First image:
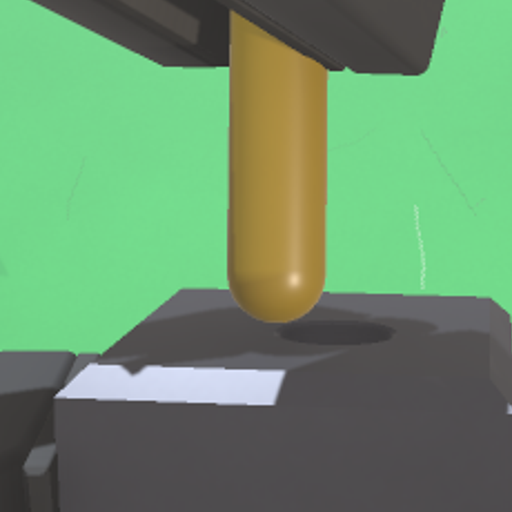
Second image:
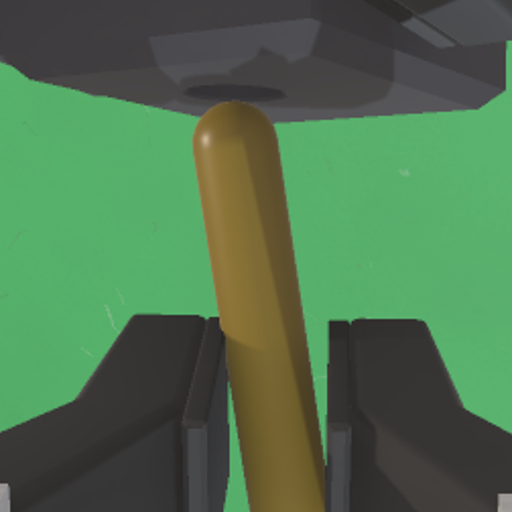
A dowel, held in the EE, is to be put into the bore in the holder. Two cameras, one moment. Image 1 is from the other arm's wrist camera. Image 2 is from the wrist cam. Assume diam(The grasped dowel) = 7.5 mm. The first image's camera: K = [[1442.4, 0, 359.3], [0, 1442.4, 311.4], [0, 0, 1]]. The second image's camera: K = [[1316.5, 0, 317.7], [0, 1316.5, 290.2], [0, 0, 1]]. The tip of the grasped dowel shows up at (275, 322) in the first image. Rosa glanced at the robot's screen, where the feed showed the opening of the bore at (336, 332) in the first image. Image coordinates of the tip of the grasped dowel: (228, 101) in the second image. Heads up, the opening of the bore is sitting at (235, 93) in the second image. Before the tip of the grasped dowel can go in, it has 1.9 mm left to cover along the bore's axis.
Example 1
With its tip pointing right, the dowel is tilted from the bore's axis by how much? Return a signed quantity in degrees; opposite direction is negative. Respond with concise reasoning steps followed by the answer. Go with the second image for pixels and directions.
Tip at (228, 101)
30 mm back along its center line: (278, 430)
If it were straight, that would be at (221, 447)
The difference has a component of 57.9 px right
At about 11.26 px/mm, that's 57.9 / 11.26 = 5.1 mm
Its rear end leans asin(5.1 / 30) = 10° that way, so its tip points left
Answer: -10
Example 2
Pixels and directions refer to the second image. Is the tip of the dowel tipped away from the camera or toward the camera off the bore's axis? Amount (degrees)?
toward, 11°
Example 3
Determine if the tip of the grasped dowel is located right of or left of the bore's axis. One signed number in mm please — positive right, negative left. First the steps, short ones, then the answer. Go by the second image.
Tip at (228, 101), bore at (235, 93)
Gap along the axis ≈ 1.9 mm
Pushed straight in, it lands at (229, 79)
Its miss has a component of 6.1 px left
Scale that way ≈ 11.16 px/mm
Offset = 6.1 / 11.16 = 0.5 mm
Answer: -0.5
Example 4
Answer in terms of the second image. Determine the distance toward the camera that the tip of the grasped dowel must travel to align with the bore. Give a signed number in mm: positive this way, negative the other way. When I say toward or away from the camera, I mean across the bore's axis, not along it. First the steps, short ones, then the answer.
The second image: tip at (228, 101), bore at (235, 93)
The first image: tip at (275, 322), bore at (336, 332)
Let g be the gap along the axis, d the offset away from the second image's camera, and s the offset to the right in the second image
s ≈ -0.5 mm
In the second image it looks 0.7 mm out along the axis: 0.99 g + 0.16 d = 0.7
In the first image it looks -4.6 mm across the axis (right is positive): 0.67 d - 0.75 s = -4.6
Solving: g = 1.9 mm, d = -7.4 mm
Answer: -7.4
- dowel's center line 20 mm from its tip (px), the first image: (278, 62)
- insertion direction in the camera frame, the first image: [-0.01, 0.98, 0.19]
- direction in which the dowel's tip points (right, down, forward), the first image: [-0.01, 1.00, -0.07]
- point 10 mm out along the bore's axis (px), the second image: (232, 201)
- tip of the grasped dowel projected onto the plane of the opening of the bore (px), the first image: (275, 347)
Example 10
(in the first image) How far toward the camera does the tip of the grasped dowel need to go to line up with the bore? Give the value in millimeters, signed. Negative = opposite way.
-5.8
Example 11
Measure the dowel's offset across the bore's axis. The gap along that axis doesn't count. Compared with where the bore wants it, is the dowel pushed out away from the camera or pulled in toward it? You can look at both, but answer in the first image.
Pulled in
